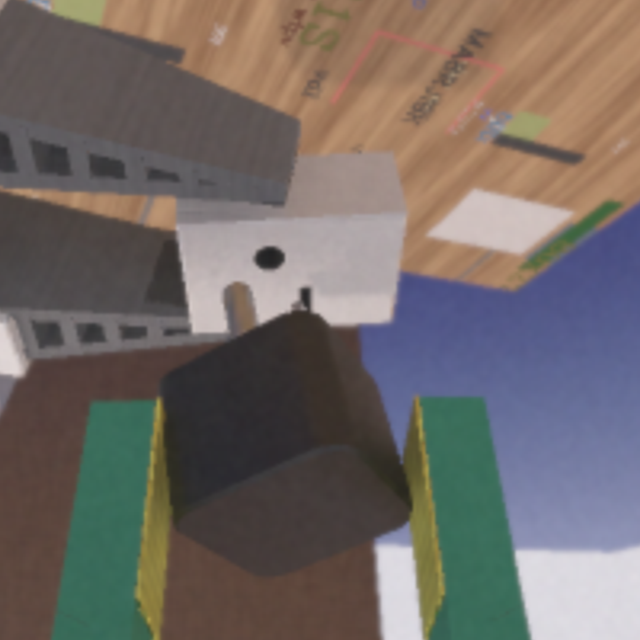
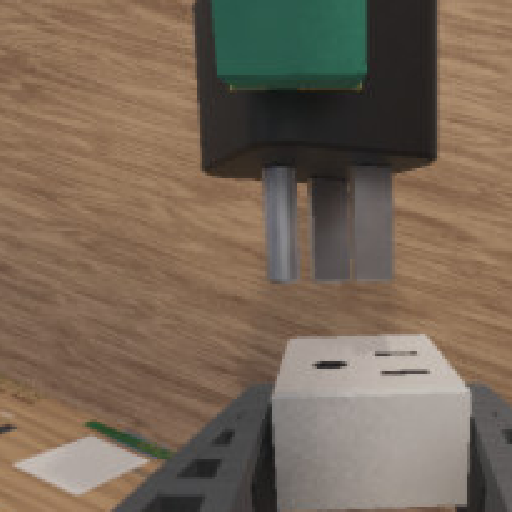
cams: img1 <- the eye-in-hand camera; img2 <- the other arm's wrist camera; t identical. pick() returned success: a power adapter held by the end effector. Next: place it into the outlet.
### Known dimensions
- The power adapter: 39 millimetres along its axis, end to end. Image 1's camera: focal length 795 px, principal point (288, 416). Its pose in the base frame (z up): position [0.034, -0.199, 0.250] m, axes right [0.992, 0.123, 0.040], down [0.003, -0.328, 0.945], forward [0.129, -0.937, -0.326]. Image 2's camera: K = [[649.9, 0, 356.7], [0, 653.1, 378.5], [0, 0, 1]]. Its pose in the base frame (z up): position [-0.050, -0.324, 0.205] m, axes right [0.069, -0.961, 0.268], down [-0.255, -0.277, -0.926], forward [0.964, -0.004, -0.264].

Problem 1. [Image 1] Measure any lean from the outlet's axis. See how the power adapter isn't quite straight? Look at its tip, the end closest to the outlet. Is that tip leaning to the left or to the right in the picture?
Left
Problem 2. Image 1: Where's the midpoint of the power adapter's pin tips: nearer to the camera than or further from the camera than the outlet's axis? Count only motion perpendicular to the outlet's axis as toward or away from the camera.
nearer
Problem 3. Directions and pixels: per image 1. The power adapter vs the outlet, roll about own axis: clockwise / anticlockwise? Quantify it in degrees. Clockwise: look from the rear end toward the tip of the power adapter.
anticlockwise, 28 degrees
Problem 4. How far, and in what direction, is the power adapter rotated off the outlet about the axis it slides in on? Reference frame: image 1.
28 degrees counterclockwise
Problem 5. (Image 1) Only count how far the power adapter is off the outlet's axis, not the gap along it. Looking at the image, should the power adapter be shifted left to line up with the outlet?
No
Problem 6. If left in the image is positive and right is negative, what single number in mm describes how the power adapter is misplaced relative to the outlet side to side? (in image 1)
+3.0 mm
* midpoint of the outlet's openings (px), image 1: (270, 282)
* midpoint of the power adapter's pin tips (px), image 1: (255, 311)
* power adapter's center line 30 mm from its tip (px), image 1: (288, 464)
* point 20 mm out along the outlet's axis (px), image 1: (277, 368)
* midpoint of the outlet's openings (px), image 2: (367, 363)
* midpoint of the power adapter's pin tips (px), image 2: (320, 282)
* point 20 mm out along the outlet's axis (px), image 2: (365, 232)
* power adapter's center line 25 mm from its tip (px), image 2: (314, 102)
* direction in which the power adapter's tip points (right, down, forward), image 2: [0.02, 0.99, 0.15]
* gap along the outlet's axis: 13.2 mm
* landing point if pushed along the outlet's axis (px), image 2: (323, 370)
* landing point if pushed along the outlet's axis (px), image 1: (251, 254)
